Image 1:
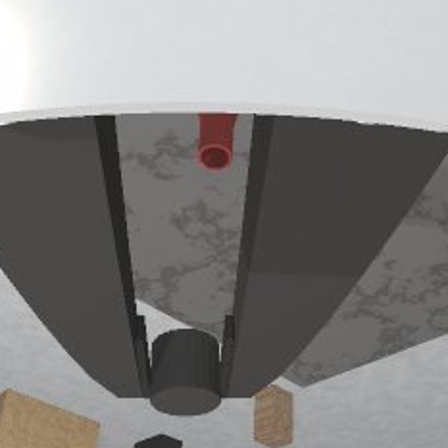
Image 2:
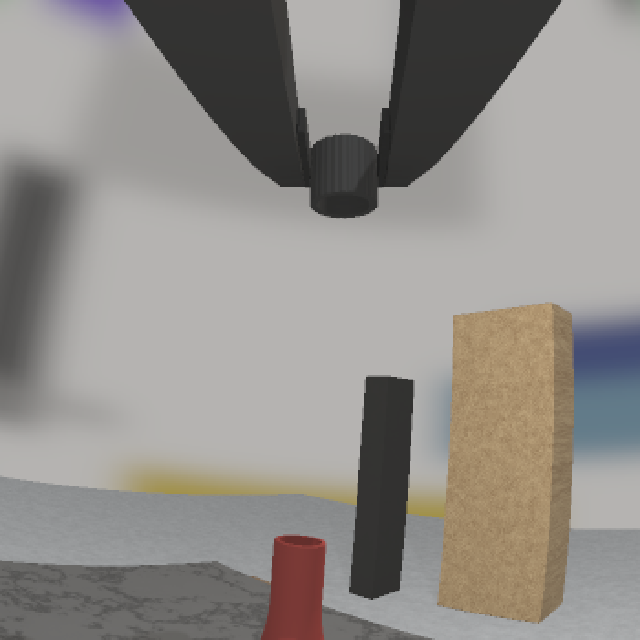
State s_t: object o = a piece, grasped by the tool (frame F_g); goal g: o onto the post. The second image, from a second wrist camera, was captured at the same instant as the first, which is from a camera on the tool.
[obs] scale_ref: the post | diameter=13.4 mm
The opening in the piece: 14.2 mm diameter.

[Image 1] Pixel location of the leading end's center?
(185, 346)
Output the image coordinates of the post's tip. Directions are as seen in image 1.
(214, 157)
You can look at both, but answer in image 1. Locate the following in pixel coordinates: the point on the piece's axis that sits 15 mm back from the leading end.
(185, 395)
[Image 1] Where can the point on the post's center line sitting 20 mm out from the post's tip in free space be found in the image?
(212, 193)
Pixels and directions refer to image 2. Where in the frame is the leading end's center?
(343, 205)
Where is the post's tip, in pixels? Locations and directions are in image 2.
(300, 540)
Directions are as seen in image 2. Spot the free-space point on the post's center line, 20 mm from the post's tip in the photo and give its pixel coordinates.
(306, 467)
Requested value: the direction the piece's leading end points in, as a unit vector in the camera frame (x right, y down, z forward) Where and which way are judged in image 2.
[0.01, 0.92, -0.40]
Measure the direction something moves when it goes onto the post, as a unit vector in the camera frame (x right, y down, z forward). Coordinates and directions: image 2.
[-0.07, 0.91, -0.40]
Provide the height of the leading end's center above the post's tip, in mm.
89.5 mm
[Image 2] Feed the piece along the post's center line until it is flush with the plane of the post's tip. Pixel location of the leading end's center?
(316, 549)
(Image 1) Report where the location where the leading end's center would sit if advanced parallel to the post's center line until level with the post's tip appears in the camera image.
(203, 140)
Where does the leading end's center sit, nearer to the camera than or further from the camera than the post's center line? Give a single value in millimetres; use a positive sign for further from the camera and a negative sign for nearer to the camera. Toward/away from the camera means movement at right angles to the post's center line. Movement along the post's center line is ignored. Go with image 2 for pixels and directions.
-8.5
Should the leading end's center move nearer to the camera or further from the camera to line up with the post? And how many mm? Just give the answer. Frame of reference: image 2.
further, 8.5 mm
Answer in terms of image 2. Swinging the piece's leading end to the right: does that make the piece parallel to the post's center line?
no
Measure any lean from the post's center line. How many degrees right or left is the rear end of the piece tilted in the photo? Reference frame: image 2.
4° left.
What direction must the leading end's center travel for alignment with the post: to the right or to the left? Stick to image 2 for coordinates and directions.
left
